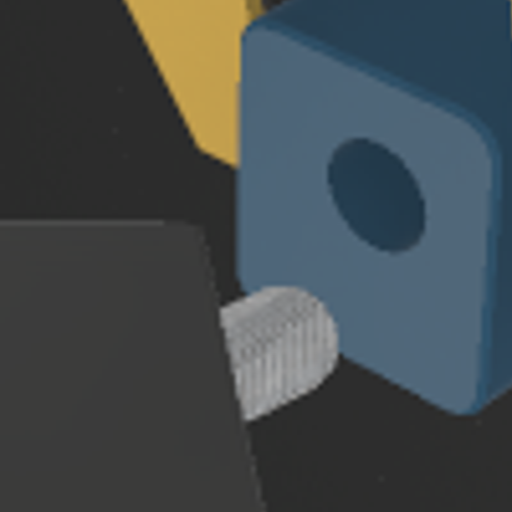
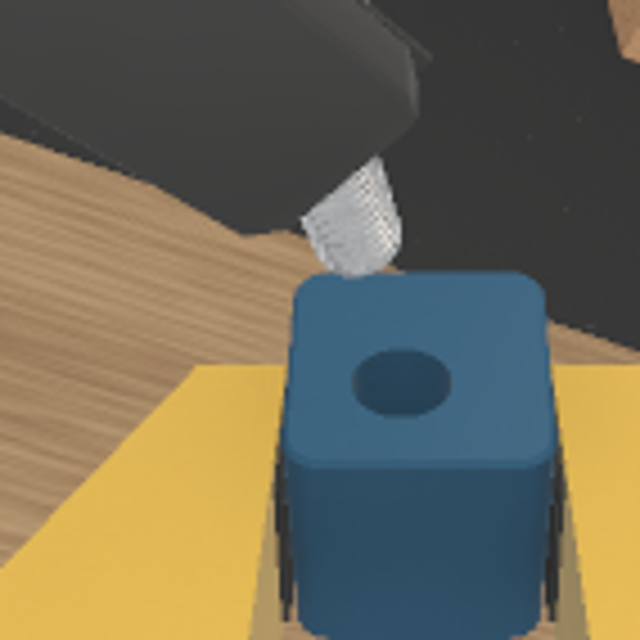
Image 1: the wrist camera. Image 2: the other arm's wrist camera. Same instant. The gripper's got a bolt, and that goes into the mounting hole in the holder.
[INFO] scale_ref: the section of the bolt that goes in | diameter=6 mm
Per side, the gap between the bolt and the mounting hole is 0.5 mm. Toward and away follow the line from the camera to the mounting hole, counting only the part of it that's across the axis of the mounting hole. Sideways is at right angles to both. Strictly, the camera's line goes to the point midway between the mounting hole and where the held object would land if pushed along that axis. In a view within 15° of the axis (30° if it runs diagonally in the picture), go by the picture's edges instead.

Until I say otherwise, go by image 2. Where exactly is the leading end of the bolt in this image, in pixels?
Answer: (358, 240)
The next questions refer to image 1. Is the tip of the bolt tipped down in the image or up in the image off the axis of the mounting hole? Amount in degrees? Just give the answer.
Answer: Down, 4.7°
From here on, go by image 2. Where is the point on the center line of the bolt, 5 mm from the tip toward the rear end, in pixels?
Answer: (342, 197)
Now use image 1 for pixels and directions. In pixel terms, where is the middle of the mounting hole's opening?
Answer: (376, 195)
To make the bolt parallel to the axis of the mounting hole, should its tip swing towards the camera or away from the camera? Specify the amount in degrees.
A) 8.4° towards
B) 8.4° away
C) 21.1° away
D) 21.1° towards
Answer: D
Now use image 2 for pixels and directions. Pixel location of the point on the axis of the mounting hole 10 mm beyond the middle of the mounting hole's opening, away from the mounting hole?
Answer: (400, 269)
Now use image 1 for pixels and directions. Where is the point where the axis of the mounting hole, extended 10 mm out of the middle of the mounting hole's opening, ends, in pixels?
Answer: (256, 275)
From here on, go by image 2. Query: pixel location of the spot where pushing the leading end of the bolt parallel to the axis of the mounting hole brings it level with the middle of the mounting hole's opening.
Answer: (362, 356)
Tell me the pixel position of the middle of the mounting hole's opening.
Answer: (401, 382)
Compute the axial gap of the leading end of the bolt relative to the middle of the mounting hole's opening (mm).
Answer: 10 mm
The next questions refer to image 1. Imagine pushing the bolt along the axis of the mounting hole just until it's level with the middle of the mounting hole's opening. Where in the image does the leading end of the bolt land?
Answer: (413, 254)
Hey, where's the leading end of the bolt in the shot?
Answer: (291, 337)
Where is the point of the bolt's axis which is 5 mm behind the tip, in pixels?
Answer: (246, 359)
